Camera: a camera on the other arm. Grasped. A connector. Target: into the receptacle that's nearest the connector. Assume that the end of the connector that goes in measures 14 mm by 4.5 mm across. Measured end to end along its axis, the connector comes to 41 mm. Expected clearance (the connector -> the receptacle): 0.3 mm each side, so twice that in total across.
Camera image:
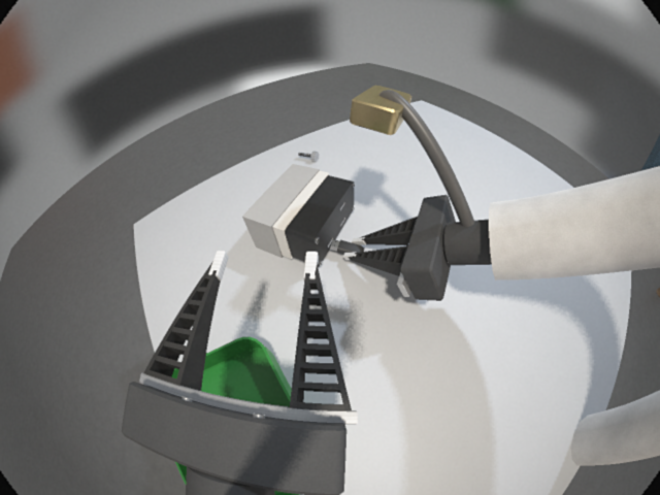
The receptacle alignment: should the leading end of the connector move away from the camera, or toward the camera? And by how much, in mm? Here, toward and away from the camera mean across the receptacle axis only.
Unclear from this view: probably between 15 mm toward and 3 mm away. I'd look again from closer, or from another side.
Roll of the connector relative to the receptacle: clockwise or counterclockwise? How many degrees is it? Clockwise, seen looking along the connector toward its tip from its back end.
Unclear from this view: probably between 34° clockwise and 9° counterclockwise. I'd look again from closer, or from another side.
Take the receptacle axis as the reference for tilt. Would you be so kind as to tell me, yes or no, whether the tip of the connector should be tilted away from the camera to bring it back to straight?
Yes
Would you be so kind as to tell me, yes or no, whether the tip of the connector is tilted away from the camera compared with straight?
No
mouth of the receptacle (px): (330, 242)
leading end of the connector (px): (331, 243)
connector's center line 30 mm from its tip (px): (355, 250)
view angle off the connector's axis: 84°
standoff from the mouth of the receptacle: 2 mm
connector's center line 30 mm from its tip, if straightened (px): (354, 251)
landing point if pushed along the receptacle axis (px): (330, 243)
